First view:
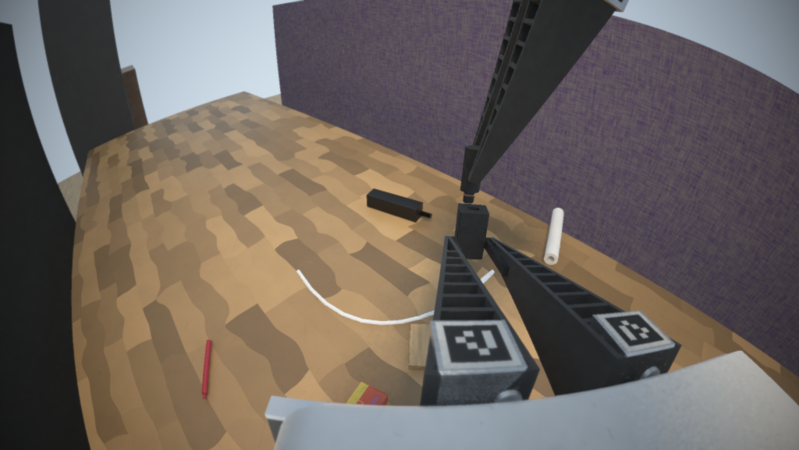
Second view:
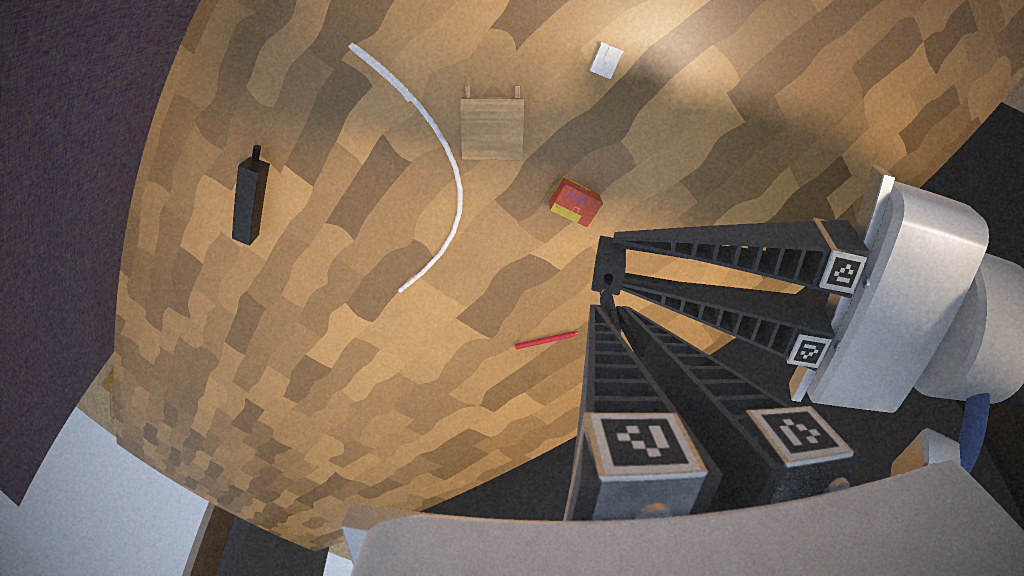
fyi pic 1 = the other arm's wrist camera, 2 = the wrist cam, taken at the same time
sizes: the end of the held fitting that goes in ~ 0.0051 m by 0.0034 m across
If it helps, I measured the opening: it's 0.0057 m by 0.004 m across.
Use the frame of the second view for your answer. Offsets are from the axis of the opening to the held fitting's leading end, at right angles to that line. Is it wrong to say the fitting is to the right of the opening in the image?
Yes
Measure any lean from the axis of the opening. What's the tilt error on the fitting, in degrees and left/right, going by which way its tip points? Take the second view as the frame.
11.8° left
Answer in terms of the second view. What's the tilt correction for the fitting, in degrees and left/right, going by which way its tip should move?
11.8° right
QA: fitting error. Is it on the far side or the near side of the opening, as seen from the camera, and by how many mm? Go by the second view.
Far side, 2.6 mm
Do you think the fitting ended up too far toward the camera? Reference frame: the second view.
No
